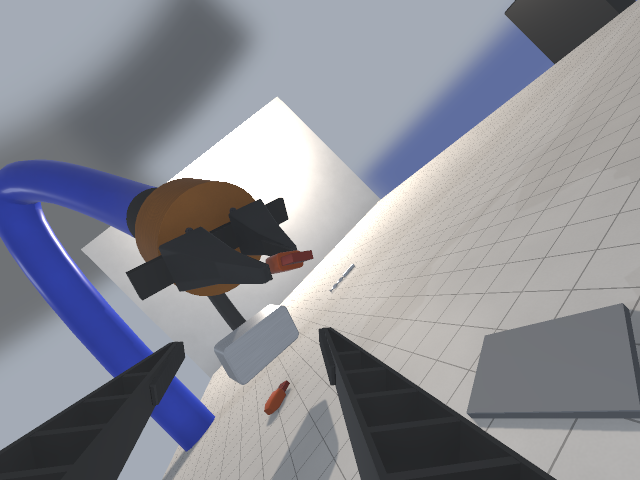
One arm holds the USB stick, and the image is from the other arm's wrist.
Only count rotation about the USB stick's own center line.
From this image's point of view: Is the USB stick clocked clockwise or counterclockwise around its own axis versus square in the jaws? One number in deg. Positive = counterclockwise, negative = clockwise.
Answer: -20.7
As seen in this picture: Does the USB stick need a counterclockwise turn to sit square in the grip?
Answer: Yes
